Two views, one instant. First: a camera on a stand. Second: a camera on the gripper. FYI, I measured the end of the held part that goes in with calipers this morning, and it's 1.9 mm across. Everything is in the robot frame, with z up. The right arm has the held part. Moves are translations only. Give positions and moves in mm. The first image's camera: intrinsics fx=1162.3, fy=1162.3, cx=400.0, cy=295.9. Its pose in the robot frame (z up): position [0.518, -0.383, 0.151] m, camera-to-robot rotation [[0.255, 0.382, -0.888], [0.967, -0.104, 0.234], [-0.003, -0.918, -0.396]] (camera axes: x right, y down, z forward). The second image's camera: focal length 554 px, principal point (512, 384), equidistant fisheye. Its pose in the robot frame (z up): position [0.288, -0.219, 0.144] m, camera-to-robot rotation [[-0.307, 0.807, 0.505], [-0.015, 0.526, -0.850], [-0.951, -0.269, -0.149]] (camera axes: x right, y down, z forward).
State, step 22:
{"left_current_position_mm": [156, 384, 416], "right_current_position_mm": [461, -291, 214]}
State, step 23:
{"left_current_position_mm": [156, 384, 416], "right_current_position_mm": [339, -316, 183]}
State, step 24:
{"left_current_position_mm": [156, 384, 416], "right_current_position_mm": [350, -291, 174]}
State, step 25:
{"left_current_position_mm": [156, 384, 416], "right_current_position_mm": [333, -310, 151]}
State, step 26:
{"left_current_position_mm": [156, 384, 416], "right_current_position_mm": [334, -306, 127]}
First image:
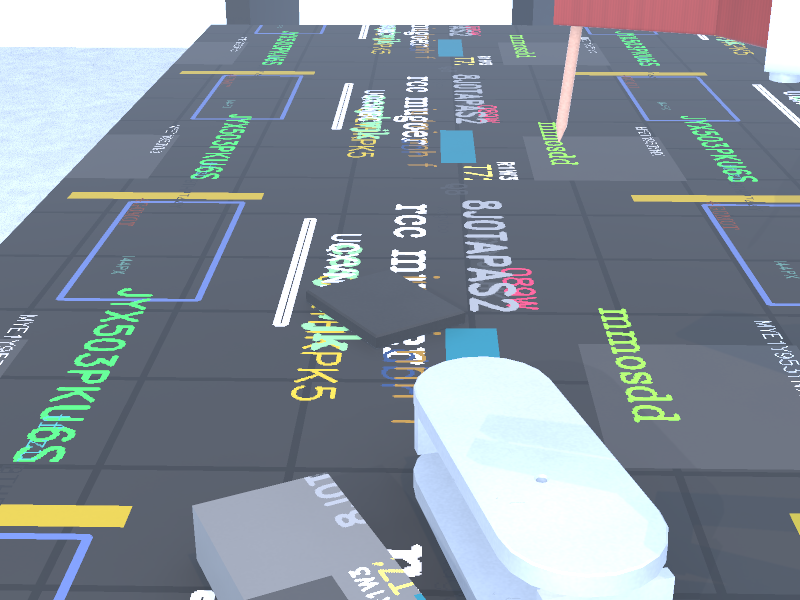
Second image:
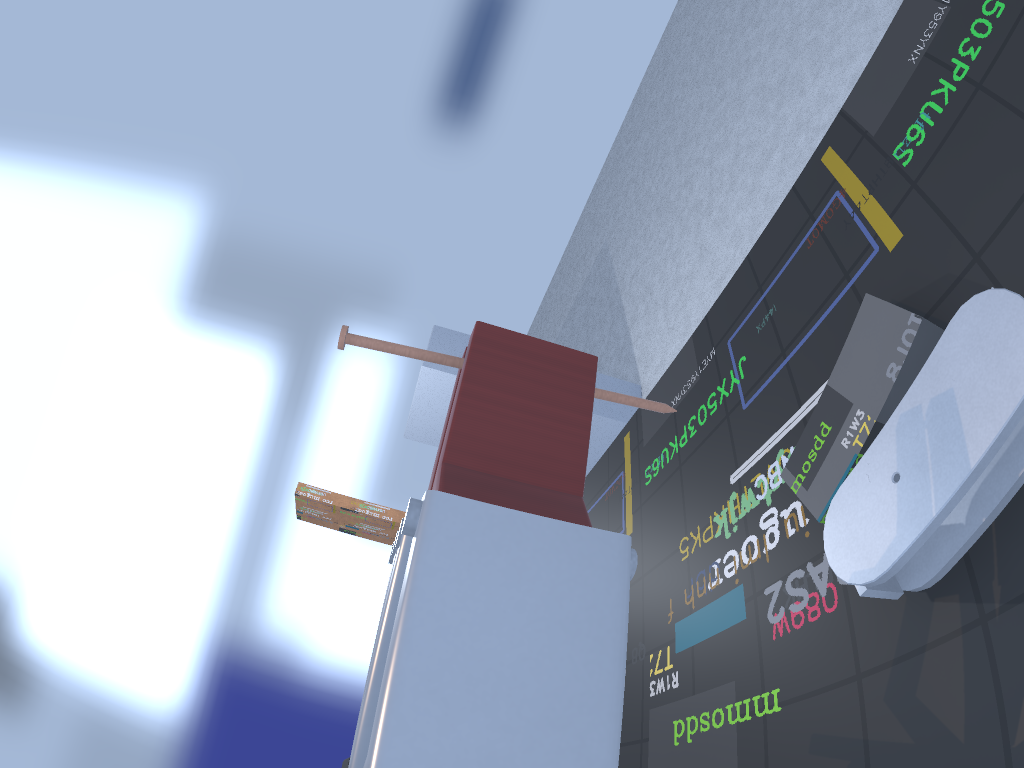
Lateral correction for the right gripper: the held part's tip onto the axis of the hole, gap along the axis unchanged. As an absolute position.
[334, -306, 127]

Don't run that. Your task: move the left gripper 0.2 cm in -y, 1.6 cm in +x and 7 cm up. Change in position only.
[16, -2, 70]
